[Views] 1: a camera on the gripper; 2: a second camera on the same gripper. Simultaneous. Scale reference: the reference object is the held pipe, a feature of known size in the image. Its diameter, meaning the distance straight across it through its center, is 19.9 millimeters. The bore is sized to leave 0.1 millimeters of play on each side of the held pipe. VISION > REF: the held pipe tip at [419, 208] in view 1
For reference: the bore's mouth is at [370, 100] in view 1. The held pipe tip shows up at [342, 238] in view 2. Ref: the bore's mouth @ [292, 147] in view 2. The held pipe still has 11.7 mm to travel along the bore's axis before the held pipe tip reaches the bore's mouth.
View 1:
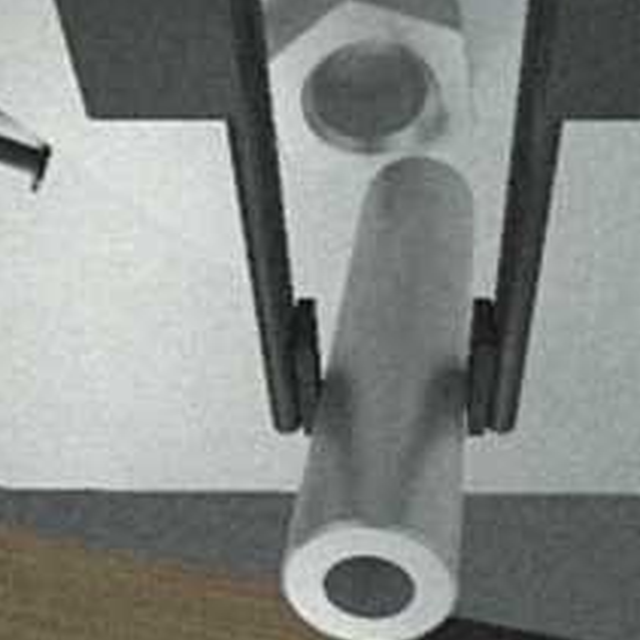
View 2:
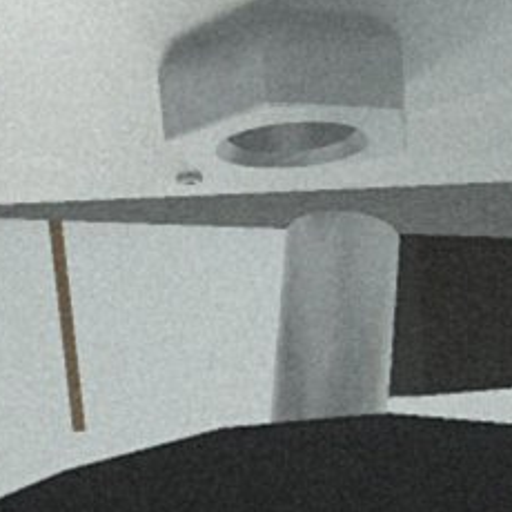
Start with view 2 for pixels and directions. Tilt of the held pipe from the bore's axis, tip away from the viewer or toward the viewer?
Away

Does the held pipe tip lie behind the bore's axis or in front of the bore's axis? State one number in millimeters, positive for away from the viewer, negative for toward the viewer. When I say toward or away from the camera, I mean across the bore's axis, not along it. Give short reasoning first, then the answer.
View 2: tip at [342, 238], bore at [292, 147]
View 1: tip at [419, 208], bore at [370, 100]
Let g be the gap along the axis, d the offset away from view 2's camera, and s the offset to the right in view 2
s ≈ 7.2 mm
In view 2 it looks 15.2 mm out along the axis: 0.96 g + 0.26 d - 0.01 s = 15.2
In view 1 it looks 19.0 mm out along the axis: 0.62 g + 0.79 d + 0.02 s = 19.0
Solving: g = 12.0 mm, d = 14.5 mm
Final answer: 14.5

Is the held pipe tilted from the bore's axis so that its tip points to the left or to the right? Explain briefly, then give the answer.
Tip at [342, 238]
30 mm back along its center line: [329, 405]
If it were straight, that would be at [352, 410]
The difference has a component of 23.8 px to the left
At about 5.68 px/mm, that's 23.8 / 5.68 = 4.2 mm
Its back end leans asin(4.2 / 30) = 8° that way, so its tip points to the right
Final answer: Right

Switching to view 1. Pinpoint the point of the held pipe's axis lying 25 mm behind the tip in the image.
[409, 282]

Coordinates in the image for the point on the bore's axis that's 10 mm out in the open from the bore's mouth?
[373, 139]

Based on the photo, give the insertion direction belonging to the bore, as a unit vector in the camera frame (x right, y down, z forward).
[-0.07, -0.80, 0.60]

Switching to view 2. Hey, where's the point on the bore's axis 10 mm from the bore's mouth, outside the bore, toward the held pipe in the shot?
[297, 214]

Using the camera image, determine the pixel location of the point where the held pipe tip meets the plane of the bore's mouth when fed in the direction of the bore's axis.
[338, 168]

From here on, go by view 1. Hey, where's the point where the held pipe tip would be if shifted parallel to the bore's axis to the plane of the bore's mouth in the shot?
[413, 163]

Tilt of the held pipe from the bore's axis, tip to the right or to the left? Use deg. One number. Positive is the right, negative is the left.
7

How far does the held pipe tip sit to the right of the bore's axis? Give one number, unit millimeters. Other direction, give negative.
6.5

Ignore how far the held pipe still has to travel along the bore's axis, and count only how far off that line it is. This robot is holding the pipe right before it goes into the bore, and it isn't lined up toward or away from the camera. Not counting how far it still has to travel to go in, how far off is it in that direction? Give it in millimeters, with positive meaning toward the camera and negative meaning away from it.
-15.1 mm

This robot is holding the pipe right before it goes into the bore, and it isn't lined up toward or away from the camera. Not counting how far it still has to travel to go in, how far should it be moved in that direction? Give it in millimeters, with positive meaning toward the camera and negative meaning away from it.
+15.1 mm
